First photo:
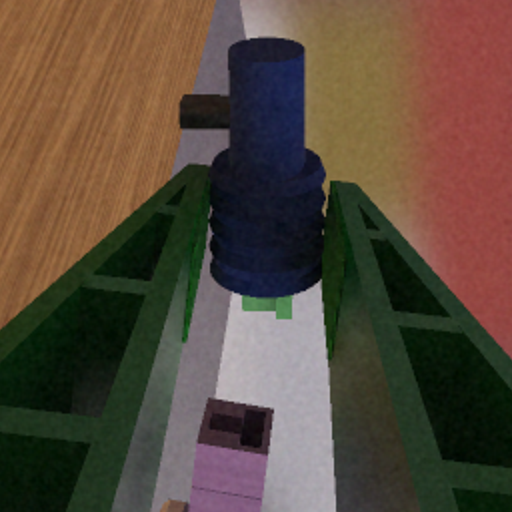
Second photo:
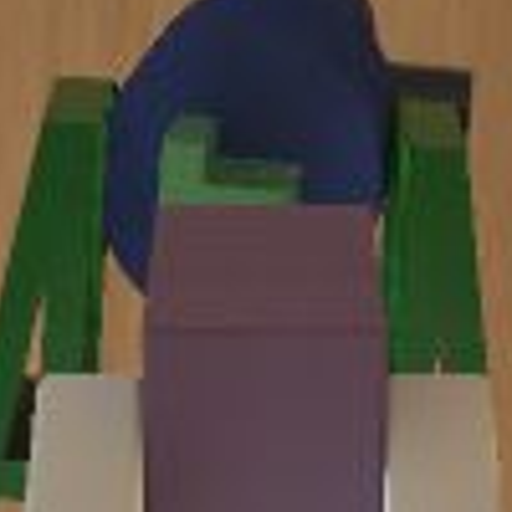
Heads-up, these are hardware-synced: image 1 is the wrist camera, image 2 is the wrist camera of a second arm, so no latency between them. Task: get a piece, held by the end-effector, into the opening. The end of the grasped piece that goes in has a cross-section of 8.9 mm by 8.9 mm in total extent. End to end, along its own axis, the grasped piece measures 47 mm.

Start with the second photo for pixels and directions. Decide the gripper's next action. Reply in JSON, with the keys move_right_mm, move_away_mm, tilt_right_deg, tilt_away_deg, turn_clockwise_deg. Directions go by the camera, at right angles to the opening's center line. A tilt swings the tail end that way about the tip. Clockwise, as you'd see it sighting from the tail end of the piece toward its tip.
{"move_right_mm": 2.8, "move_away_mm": -0.2, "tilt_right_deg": -7, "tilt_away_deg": 0, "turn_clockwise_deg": 4}
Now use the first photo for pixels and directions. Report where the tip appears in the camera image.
(267, 306)
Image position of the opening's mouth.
(236, 425)
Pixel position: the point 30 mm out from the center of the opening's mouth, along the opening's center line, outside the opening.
(255, 277)
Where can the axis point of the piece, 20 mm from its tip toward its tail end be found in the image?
(267, 201)
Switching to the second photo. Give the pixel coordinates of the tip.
(222, 208)
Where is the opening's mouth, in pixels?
(264, 307)
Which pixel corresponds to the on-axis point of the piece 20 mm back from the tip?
(258, 142)
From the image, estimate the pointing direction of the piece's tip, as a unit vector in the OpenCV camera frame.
[-0.10, 0.22, -0.97]
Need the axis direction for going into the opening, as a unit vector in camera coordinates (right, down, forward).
[0.02, 0.22, -0.98]
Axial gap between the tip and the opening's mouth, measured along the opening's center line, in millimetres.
24.8 mm
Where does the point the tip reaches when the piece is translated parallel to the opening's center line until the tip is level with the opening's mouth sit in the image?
(217, 309)
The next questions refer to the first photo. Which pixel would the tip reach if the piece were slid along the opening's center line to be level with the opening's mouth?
(251, 428)
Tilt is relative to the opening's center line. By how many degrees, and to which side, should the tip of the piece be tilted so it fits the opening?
7° to the left
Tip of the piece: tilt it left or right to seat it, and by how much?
Left by 7°
